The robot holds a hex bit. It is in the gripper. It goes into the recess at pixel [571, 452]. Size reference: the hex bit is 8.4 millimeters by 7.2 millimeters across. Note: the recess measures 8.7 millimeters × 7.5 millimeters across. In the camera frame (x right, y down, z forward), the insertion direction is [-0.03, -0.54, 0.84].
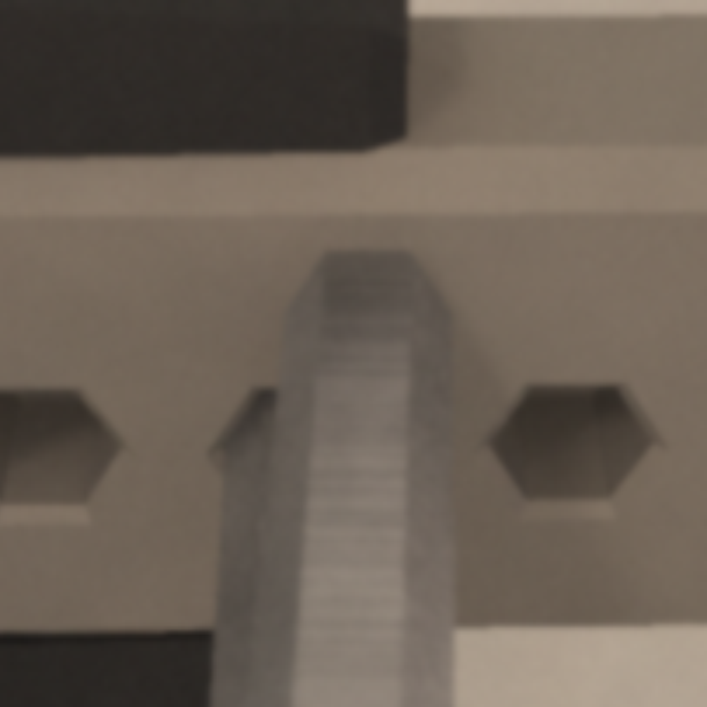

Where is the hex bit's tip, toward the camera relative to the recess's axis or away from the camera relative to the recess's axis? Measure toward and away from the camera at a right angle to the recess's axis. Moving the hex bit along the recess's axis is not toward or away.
Toward
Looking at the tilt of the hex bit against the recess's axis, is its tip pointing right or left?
Right
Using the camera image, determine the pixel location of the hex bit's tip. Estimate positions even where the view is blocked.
[369, 306]
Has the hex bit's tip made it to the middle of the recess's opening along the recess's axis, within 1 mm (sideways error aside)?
Yes
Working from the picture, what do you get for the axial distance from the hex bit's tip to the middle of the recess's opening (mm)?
0 mm
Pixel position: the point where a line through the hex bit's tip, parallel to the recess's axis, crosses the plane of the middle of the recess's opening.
[369, 302]
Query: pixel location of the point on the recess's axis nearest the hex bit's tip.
[572, 456]
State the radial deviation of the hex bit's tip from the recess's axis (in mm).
14 mm
